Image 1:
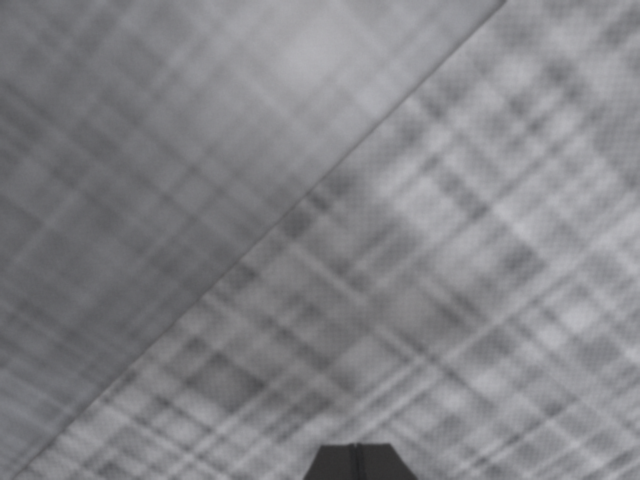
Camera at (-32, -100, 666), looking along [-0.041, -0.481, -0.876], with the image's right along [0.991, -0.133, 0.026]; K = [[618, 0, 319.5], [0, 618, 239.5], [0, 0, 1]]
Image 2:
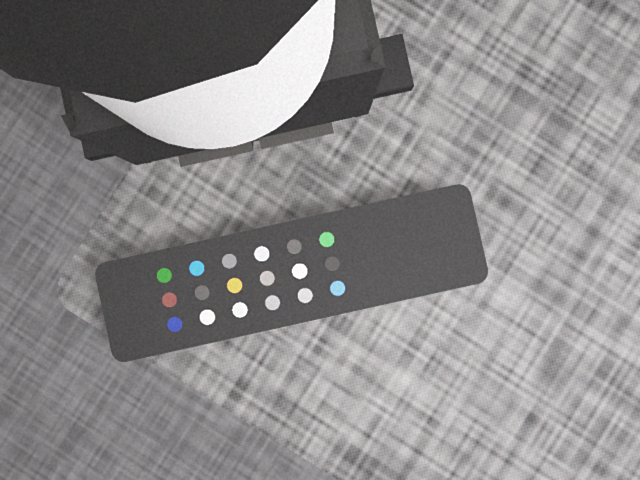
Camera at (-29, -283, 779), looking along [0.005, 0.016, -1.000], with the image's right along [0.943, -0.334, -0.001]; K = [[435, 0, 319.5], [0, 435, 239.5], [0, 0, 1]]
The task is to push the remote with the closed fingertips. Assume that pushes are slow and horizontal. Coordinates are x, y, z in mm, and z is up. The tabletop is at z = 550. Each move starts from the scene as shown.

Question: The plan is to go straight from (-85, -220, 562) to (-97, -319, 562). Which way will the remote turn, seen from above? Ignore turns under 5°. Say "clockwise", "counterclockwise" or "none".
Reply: counterclockwise

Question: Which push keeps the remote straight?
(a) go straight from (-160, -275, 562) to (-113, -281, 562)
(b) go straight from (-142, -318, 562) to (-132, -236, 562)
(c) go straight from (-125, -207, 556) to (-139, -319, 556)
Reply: (a)

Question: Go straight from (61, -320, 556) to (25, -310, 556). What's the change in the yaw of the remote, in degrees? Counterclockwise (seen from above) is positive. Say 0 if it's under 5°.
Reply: 0

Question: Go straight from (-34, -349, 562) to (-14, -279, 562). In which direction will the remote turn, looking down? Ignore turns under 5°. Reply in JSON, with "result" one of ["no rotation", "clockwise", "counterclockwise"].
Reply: {"result": "counterclockwise"}

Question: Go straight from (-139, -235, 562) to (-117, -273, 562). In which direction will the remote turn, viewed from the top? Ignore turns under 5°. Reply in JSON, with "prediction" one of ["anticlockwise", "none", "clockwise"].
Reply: {"prediction": "anticlockwise"}

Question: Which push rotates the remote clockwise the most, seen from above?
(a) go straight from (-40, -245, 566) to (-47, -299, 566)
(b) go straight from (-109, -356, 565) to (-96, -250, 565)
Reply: (b)
